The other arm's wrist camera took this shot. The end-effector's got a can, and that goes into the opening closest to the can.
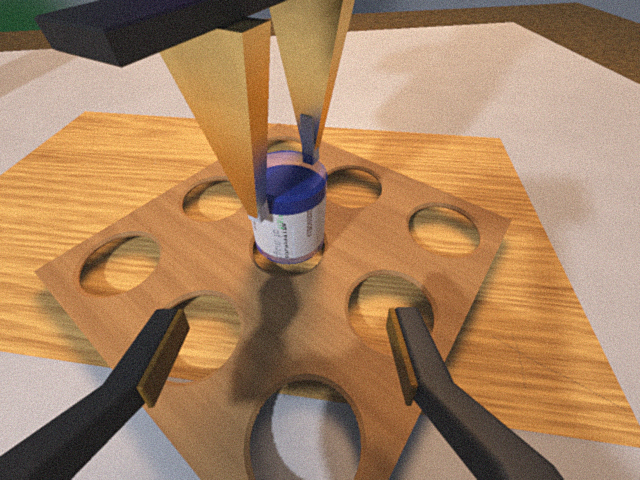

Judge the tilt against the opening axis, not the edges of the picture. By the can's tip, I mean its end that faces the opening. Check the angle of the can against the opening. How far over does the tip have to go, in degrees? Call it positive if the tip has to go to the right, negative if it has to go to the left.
+2°
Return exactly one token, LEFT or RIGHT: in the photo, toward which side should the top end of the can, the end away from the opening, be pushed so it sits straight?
LEFT
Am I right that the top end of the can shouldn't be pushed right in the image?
Yes
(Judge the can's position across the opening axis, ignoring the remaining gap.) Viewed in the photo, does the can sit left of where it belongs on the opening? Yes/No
No
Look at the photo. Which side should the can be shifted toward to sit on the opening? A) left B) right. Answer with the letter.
A
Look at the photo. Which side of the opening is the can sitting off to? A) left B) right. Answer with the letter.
B
